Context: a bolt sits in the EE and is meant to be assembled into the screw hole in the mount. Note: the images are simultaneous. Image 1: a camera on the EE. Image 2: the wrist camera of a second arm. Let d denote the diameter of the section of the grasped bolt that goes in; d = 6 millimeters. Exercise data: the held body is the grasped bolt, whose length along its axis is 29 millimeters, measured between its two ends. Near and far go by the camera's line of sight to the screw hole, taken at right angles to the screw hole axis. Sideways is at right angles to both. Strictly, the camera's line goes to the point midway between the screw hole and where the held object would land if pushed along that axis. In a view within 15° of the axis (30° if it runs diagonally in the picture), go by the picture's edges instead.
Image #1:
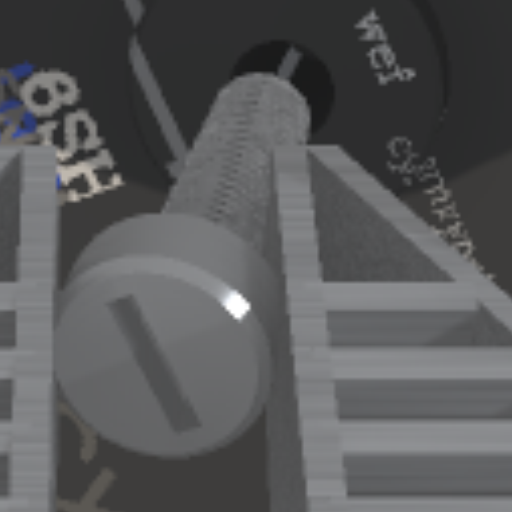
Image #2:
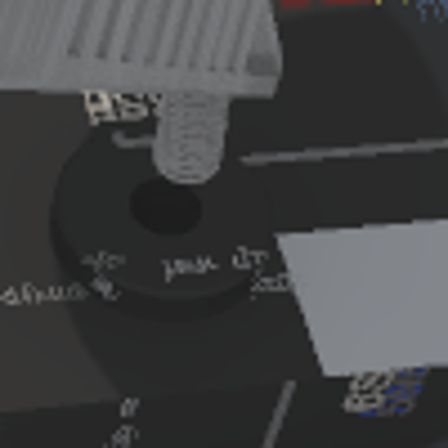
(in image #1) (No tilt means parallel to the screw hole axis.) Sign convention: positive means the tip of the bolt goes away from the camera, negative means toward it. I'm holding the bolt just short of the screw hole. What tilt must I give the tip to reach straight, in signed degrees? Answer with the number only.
5
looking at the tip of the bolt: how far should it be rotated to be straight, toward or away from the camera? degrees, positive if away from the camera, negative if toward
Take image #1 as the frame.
+5°
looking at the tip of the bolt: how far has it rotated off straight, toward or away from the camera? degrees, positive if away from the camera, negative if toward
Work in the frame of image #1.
-5°
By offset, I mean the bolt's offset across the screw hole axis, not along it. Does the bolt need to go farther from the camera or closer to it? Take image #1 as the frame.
Farther from the camera, by 0.7 mm.
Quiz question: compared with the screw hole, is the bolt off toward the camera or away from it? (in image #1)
Toward it
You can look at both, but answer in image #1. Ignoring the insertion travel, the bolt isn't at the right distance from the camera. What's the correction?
Move it farther from the camera.
